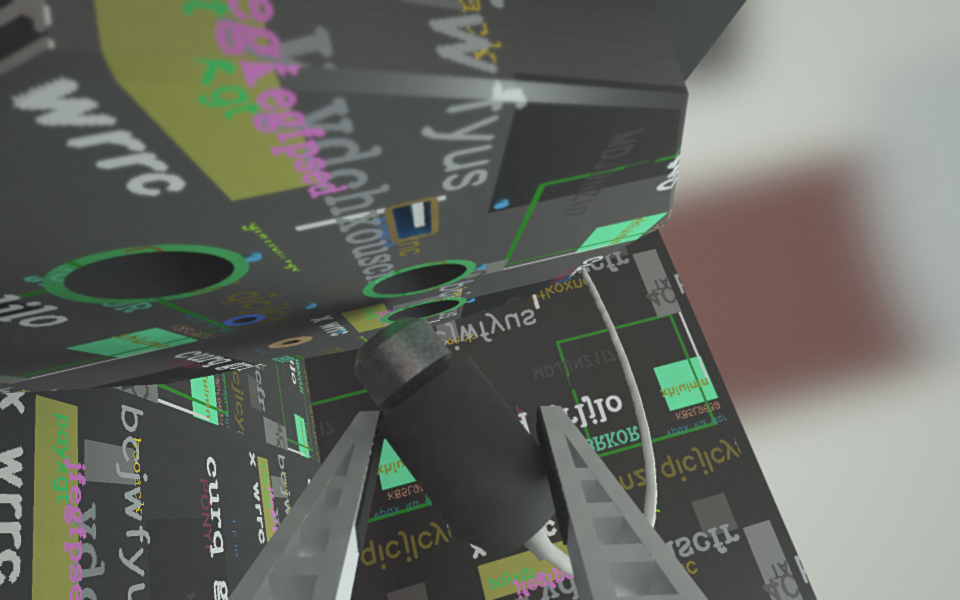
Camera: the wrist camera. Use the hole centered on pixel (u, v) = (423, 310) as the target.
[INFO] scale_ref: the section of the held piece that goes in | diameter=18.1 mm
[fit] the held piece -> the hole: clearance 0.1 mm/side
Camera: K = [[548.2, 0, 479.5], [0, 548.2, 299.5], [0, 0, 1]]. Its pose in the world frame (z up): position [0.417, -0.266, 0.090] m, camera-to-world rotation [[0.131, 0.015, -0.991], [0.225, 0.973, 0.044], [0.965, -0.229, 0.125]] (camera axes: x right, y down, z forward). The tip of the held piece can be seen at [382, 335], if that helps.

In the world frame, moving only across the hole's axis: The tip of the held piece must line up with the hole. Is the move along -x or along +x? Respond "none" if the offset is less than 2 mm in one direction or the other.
-x
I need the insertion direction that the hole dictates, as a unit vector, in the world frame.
[-0.22, -0.98, 0.00]
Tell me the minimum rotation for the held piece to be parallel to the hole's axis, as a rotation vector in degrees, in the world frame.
[-23, 5, 1]
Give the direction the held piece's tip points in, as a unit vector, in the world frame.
[-0.22, -0.89, -0.40]
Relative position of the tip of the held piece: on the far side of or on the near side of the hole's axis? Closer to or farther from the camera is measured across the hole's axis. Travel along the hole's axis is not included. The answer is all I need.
near side
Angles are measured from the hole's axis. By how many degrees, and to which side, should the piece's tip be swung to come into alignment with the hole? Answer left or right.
23 degrees, right
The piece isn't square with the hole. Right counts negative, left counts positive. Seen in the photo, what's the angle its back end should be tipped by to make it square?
23°
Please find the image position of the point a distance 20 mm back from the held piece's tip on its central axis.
[441, 414]
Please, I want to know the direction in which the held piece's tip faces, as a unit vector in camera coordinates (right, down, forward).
[-0.61, -0.78, 0.13]
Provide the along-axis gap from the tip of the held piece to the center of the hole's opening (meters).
0.0072
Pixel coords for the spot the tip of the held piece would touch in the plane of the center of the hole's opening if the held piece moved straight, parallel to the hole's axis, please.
[375, 302]
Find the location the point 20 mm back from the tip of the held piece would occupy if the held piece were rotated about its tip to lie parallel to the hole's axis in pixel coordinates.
[404, 433]
